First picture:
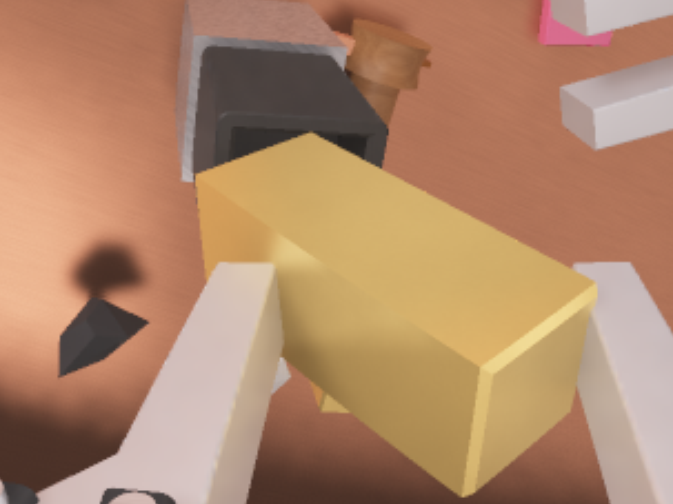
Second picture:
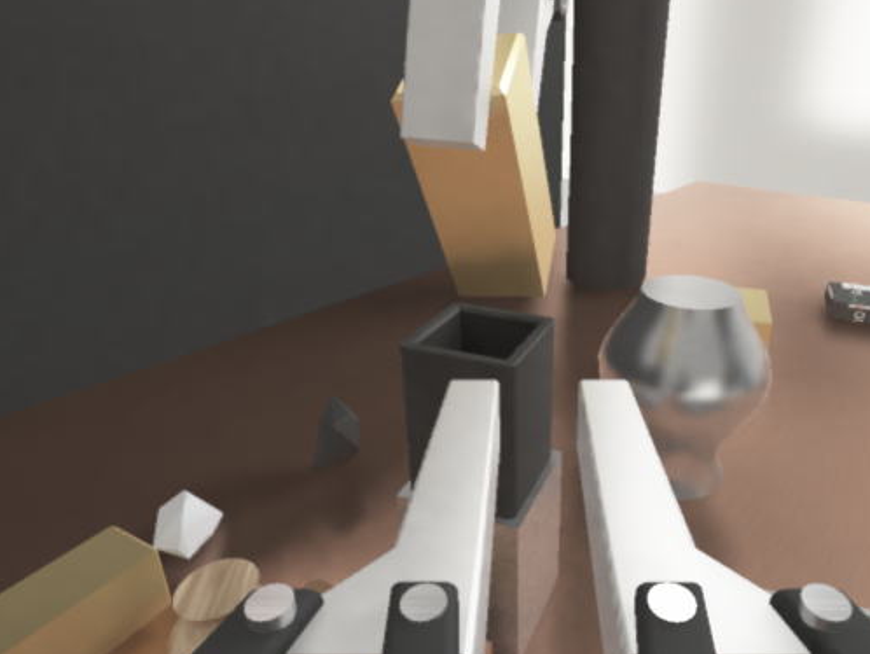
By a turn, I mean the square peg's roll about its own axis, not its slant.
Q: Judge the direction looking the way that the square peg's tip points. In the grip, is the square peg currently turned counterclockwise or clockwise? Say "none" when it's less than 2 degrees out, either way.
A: Clockwise
